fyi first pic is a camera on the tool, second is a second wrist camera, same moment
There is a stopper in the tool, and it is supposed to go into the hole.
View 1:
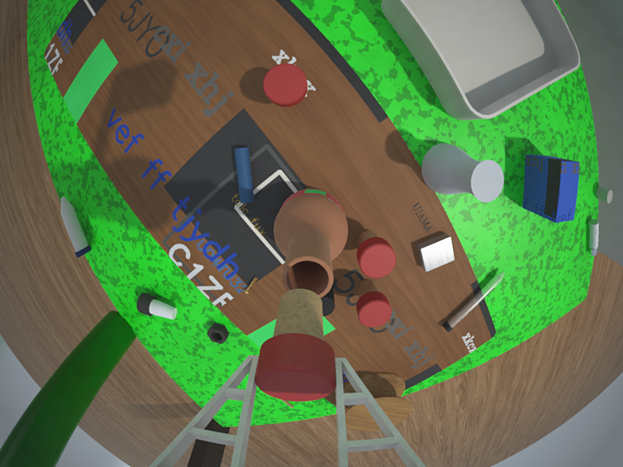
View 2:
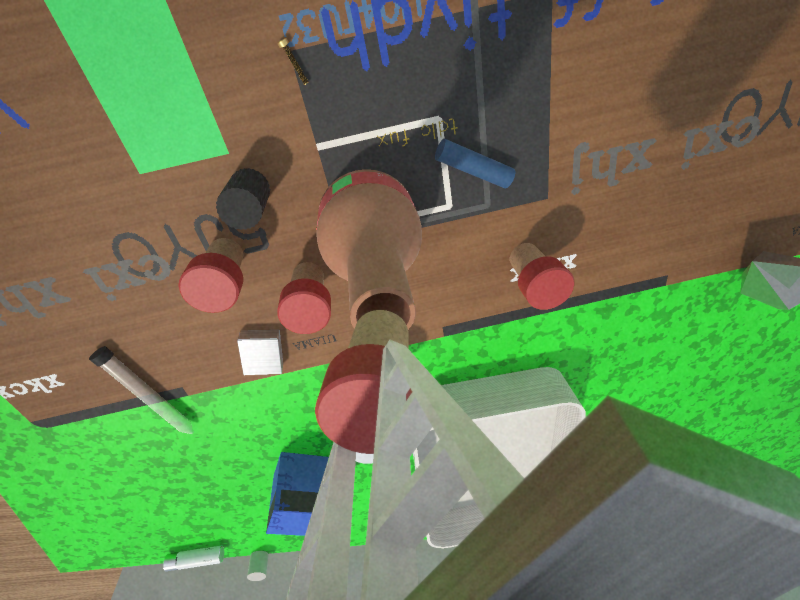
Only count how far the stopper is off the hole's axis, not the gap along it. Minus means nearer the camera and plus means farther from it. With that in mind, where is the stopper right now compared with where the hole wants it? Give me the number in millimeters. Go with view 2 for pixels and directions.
-4 mm
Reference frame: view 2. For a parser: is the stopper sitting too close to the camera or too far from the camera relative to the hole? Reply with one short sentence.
It is too close to the camera.
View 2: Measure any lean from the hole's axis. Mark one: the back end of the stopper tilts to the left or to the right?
left
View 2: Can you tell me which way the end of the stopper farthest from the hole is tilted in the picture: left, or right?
Left
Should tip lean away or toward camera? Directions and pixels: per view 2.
toward
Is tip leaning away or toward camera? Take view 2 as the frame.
away
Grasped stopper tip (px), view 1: x=300, y=303
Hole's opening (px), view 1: x=307, y=279
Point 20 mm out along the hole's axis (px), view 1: x=305, y=304
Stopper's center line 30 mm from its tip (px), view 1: x=296, y=364
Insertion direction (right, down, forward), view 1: [0.01, -0.34, 0.94]
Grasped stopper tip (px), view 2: x=381, y=333
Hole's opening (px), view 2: x=383, y=315
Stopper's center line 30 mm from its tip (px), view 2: x=371, y=393
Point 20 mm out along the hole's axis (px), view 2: x=389, y=351
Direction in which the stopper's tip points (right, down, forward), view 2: [0.05, -0.48, 0.88]
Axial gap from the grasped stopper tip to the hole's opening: 15 mm
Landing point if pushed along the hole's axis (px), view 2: x=377, y=308
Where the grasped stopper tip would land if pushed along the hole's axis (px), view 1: x=302, y=286
